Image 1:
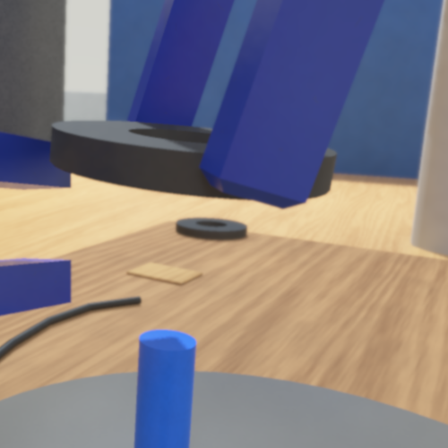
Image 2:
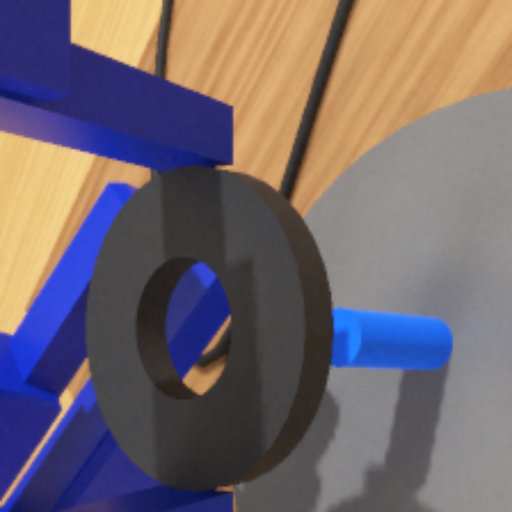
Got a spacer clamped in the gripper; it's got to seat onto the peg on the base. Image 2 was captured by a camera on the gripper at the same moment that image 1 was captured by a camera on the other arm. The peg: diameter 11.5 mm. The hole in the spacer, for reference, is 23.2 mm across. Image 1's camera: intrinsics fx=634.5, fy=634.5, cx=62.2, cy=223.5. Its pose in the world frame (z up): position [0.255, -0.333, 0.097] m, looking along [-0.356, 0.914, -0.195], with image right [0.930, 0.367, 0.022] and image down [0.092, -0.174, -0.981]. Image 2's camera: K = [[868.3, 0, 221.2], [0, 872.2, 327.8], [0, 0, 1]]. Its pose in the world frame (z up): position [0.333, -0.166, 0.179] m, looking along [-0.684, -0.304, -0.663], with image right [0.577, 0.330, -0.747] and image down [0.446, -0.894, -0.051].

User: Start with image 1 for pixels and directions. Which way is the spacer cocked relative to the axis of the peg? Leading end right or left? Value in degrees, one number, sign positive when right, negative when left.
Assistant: -4
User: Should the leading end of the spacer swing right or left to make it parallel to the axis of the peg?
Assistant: right
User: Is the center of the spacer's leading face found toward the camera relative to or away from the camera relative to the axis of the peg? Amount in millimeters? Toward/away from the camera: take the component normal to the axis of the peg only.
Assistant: away, 0.4 mm
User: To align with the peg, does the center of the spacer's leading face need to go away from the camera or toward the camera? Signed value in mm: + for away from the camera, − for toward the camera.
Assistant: -0.4
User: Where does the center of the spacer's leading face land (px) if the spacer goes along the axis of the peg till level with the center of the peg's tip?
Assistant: [174, 339]
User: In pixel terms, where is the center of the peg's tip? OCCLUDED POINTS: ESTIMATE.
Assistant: [167, 339]
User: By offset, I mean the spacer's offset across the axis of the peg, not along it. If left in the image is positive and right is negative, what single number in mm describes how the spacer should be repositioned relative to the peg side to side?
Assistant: +1.4 mm
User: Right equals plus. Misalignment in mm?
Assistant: 1.4 mm
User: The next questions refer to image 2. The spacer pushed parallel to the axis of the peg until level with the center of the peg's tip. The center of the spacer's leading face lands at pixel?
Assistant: [344, 337]
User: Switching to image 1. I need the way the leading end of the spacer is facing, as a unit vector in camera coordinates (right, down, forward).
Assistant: [-0.08, 0.97, 0.24]
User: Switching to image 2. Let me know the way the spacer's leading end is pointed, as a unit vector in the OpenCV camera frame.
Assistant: [0.71, 0.00, 0.70]
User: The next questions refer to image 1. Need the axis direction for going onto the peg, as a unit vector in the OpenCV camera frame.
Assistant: [-0.02, 0.98, 0.20]
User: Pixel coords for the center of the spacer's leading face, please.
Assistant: [184, 171]
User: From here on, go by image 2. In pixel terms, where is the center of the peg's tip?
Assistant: [338, 337]
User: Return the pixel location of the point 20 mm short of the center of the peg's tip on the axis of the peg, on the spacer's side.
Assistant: [265, 332]
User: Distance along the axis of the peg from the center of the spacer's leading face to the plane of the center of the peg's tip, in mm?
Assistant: 34.2 mm
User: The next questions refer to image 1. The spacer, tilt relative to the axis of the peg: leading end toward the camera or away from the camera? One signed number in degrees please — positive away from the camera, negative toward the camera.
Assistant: 2
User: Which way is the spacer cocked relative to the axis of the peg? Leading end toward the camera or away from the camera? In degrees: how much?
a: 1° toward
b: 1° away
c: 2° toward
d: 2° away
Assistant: d
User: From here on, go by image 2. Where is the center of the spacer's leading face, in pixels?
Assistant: [211, 328]
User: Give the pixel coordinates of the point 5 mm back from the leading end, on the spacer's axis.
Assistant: [189, 328]
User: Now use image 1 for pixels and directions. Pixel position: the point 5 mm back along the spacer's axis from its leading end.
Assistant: [187, 145]
